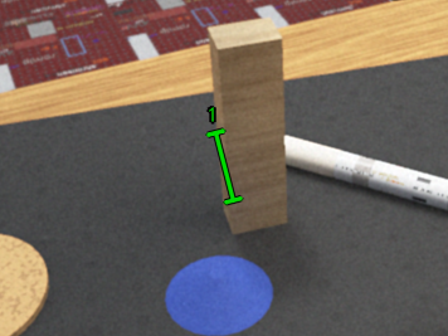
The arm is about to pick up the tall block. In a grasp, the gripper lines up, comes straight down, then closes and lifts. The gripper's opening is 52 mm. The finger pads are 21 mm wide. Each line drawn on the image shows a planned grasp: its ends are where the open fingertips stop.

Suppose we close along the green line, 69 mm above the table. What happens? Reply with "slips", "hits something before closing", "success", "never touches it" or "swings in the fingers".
hits something before closing
